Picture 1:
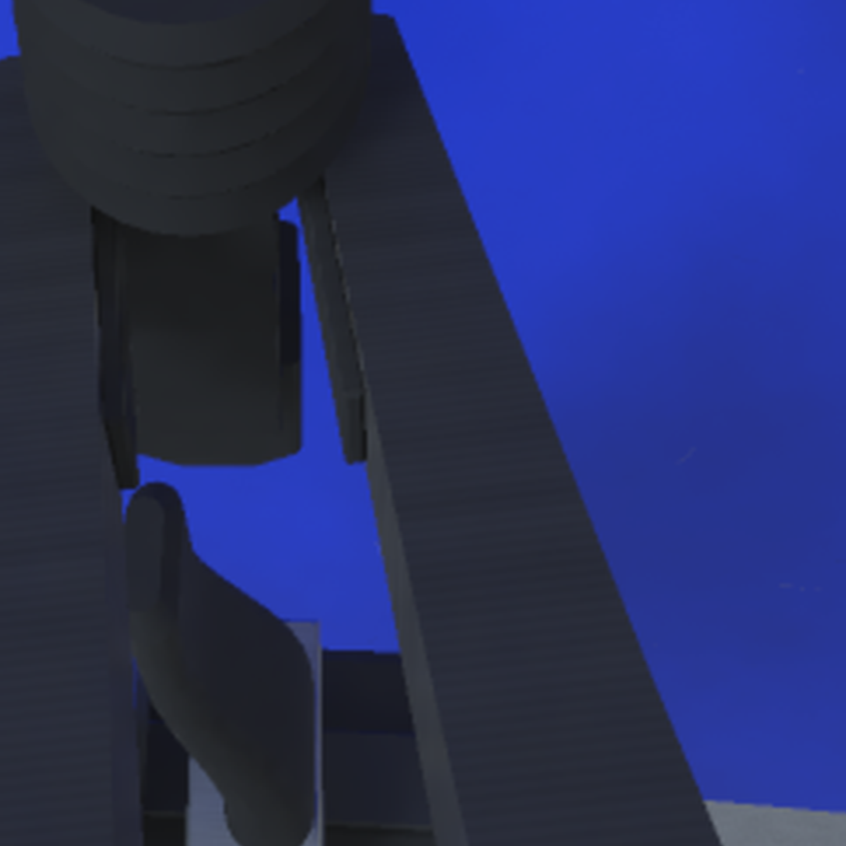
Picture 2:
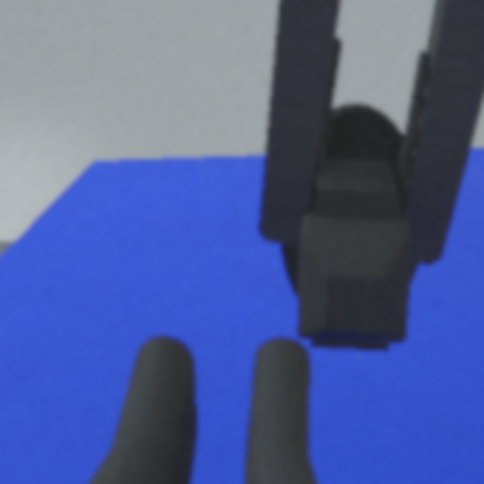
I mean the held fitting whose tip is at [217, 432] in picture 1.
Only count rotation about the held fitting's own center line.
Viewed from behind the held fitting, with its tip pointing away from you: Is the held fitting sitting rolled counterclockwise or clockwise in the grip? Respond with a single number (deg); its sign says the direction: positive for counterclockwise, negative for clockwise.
-6
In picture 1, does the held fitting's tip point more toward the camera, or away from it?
away
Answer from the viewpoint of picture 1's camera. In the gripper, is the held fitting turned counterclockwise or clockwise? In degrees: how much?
6° clockwise
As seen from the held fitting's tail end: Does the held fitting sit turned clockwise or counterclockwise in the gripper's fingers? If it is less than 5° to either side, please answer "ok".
clockwise
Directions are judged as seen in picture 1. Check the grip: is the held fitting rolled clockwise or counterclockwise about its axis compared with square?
clockwise
